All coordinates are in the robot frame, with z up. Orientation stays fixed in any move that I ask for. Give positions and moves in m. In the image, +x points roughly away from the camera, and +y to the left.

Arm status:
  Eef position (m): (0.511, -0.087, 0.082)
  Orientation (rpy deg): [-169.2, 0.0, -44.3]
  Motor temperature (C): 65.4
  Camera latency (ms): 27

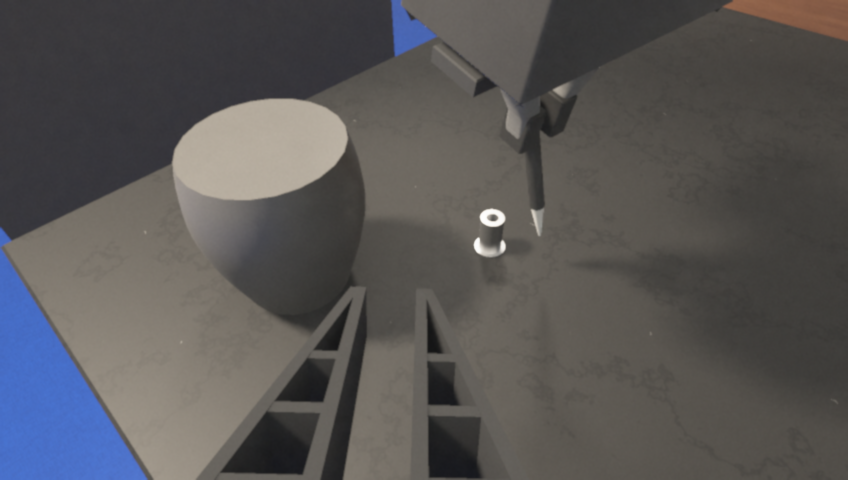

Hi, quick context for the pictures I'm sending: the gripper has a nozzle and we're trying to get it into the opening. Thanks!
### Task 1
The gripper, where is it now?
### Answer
(0.511, -0.087, 0.082)
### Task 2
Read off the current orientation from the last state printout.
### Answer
[-169.2, 0.0, -44.3]
